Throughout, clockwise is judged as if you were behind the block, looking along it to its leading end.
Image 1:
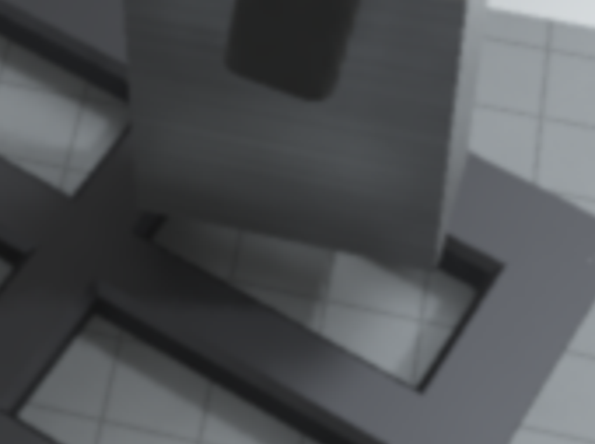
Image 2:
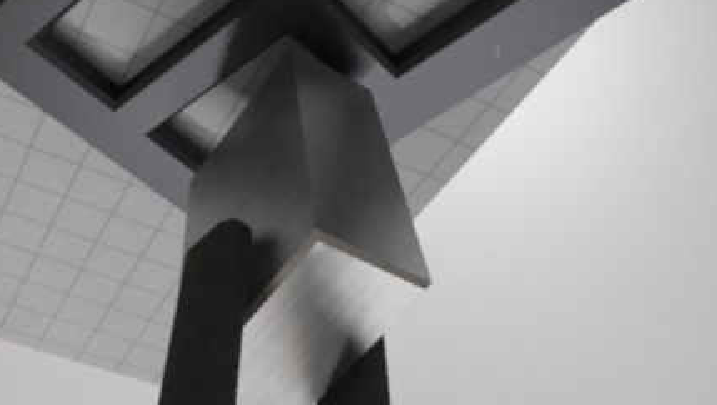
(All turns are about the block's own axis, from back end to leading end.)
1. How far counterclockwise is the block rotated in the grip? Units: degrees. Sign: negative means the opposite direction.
5
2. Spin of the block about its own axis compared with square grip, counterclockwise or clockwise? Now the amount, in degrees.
5° counterclockwise
